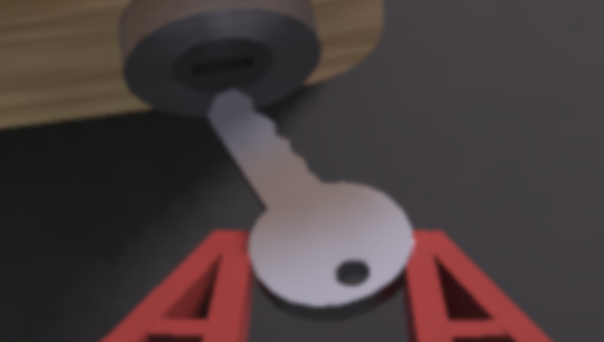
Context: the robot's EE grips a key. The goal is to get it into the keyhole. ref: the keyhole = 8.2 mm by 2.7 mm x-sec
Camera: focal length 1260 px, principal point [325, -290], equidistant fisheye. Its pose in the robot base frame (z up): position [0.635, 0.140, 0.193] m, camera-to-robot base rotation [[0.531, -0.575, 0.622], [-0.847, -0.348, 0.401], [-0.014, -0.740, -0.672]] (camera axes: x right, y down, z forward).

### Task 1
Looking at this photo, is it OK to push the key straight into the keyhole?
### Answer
No. Swing the key's back end 16.6° left and 18.2° farther from the camera, pivoting on its tip. Shift the key 0.6 mm closer to the camera. Then slide it straight in.

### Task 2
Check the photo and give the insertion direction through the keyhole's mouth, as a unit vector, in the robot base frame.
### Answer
[0.73, 0.68, 0.00]

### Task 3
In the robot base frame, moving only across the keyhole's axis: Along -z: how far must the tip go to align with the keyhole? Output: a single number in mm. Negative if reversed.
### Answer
-0.6

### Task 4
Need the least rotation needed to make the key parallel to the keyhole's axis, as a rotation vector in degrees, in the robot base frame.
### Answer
[12, -13, -17]
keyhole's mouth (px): [222, 65]
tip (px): [226, 97]
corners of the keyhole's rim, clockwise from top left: [191, 64], [252, 55], [254, 66], [193, 75]
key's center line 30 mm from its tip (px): [329, 247]
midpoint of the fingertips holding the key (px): [328, 249]
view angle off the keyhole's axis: 58.0°
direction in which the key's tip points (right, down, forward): [-0.44, -0.34, 0.83]
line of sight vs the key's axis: 44.0°
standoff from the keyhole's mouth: 4.6 mm
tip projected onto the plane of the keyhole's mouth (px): [221, 68]
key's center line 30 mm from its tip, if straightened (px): [263, 308]
